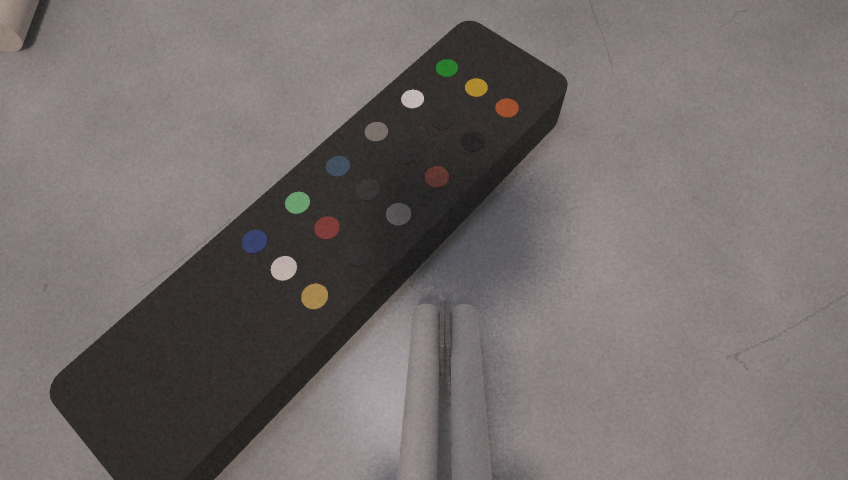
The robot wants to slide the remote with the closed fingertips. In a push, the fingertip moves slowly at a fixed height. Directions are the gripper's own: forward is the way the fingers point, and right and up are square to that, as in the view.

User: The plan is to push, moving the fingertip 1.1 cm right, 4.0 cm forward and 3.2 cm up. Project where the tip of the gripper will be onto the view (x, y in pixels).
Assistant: (482, 150)

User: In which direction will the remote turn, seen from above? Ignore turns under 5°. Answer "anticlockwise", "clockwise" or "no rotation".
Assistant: anticlockwise
